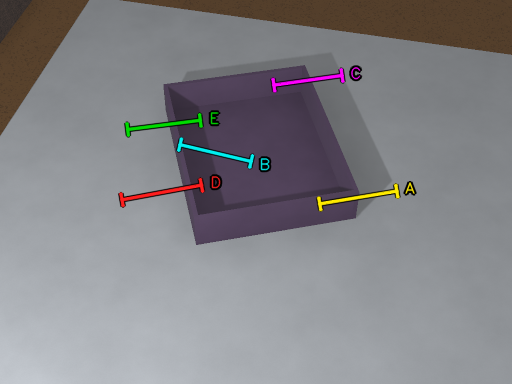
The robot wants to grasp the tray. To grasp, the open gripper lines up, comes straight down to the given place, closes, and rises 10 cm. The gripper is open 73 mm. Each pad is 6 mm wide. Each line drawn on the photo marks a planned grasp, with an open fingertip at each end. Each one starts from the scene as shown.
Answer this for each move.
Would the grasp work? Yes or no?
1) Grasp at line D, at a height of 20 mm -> Yes
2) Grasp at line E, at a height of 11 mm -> Yes
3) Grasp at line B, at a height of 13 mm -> No
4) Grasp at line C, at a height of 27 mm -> Yes
